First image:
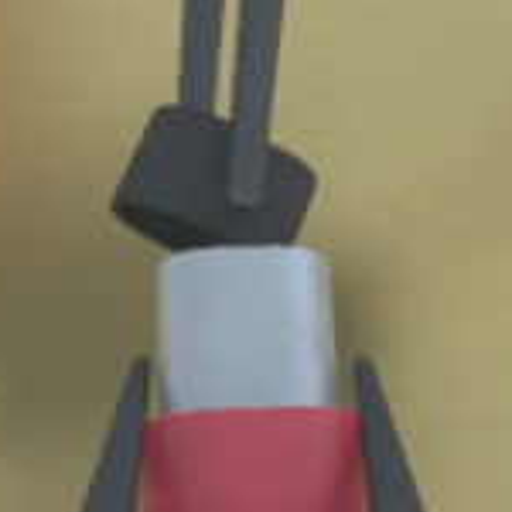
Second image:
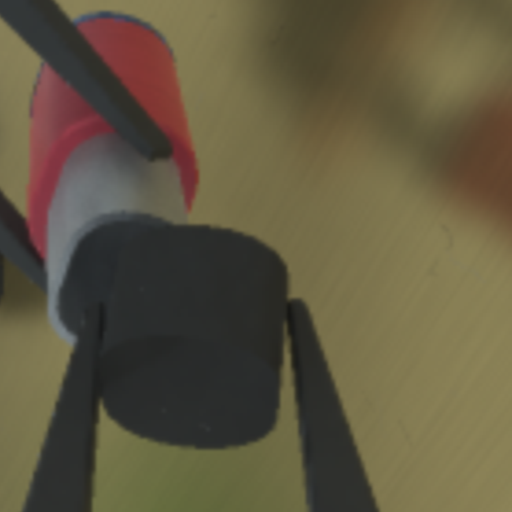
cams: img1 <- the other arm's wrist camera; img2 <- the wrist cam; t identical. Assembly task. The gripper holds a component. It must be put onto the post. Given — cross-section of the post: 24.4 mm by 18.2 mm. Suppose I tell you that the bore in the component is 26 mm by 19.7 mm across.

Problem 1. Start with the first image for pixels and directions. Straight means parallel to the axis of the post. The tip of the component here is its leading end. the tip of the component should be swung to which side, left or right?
right

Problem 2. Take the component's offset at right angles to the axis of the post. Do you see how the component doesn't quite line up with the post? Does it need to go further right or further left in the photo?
It needs to go further right.

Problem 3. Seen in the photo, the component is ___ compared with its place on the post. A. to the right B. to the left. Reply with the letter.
B

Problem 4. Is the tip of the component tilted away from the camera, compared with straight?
Yes

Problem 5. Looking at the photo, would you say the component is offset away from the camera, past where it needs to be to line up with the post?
Yes
